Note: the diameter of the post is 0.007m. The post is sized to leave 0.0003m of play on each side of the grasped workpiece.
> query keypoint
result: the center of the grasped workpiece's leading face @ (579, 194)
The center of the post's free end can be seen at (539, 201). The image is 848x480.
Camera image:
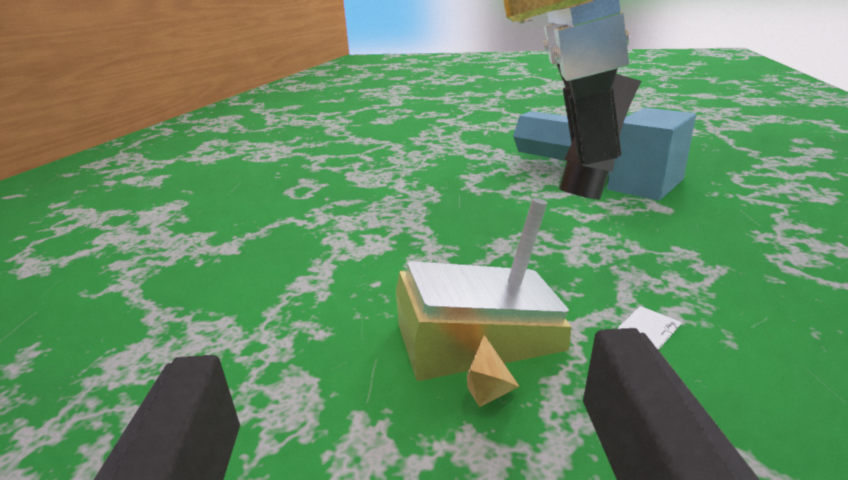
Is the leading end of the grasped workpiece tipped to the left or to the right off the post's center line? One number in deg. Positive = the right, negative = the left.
+1.6

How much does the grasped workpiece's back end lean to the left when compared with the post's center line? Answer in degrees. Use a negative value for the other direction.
+1.6

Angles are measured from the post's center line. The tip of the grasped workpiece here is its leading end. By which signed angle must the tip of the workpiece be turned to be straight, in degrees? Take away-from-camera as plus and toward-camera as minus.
+8.8°

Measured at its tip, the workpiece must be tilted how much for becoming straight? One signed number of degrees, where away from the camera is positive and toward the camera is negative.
+8.8°

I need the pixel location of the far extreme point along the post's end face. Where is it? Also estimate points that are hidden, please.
(540, 199)

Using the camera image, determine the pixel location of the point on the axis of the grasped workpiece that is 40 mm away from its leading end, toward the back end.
(607, 102)

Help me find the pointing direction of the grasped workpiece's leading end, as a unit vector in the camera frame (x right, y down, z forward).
[-0.22, 0.94, 0.25]

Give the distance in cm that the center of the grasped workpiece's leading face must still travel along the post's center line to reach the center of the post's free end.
0.71 cm

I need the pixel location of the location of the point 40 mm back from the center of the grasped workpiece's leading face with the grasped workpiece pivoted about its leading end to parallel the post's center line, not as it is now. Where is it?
(610, 103)

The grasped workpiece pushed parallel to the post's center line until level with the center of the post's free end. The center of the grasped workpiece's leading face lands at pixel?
(574, 208)
